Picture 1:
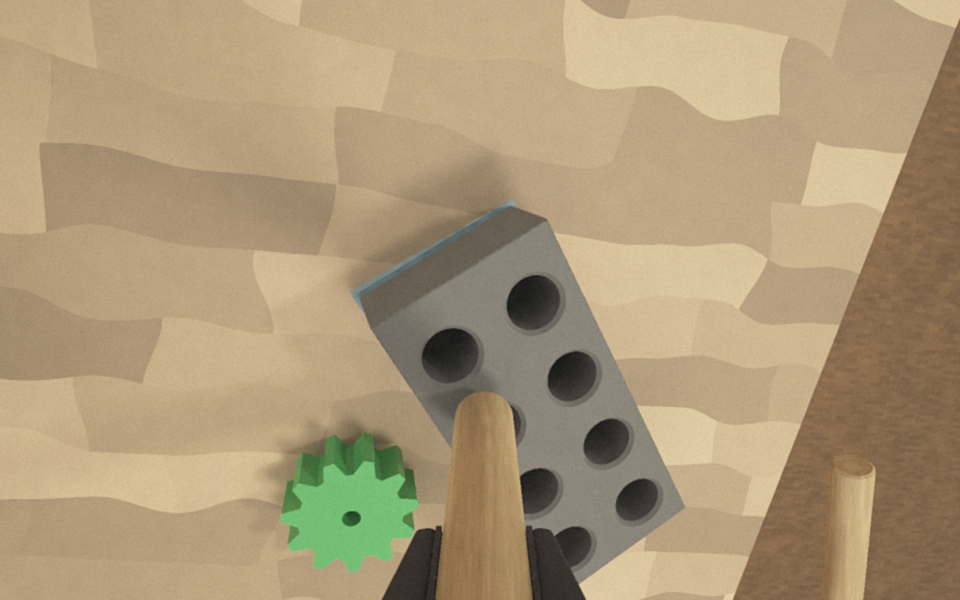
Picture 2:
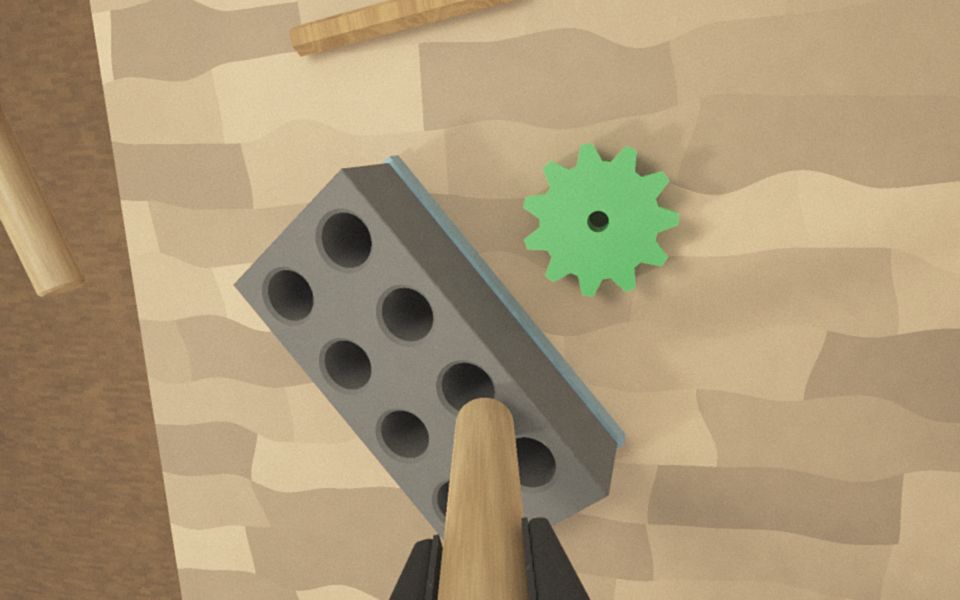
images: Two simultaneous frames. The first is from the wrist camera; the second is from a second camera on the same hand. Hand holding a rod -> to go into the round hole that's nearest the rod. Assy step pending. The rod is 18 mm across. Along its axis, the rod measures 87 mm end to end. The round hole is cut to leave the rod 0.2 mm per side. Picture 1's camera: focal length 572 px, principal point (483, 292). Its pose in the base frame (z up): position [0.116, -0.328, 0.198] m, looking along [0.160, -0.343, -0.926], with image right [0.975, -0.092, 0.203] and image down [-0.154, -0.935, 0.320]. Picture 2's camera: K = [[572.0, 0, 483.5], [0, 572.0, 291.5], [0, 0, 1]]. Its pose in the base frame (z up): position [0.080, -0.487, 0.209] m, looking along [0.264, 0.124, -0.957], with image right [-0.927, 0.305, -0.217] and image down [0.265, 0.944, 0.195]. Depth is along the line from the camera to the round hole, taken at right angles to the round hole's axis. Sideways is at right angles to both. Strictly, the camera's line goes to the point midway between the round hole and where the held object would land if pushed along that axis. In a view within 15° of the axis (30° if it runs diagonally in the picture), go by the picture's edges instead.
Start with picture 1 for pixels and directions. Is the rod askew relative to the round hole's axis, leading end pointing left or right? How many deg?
Right, 14 degrees

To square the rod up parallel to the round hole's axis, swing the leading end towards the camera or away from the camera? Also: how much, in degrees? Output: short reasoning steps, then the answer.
Leading end at (483, 416)
50 mm back along its center line: (483, 515)
If it were straight, that would be at (547, 515)
The difference has a component of 30.1 px towards the camera
At about 3.41 px/mm, that's 30.1 / 3.41 = 8.8 mm
Its back end leans asin(8.8 / 50) = 10° that way, so its leading end points away from the camera
Answer: Towards, 10 degrees

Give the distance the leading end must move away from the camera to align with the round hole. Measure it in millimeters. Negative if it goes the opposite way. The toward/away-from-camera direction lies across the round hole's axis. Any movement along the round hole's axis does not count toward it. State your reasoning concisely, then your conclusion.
Picture 1: leading end at (483, 416), round hole at (496, 429)
Picture 2: leading end at (484, 422), round hole at (466, 390)
Let g be the gap along the axis, d the offset away from picture 1's camera, and s the offset to the right in picture 1
s ≈ -1.0 mm
In picture 1 it looks -5.6 mm out along the axis: 0.57 g + 0.82 d = -5.6
In picture 2 it looks 10.7 mm across the axis (right is positive): -0.97 d - 0.22 s = 10.7
Solving: g = 5.7 mm, d = -10.8 mm
Answer: 10.8
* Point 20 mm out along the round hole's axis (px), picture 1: (517, 462)
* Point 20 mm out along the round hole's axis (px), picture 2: (444, 419)
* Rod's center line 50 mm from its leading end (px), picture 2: (484, 523)
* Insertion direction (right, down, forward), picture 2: [0.30, -0.26, 0.92]
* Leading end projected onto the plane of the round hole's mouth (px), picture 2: (490, 414)
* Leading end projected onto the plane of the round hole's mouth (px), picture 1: (478, 408)
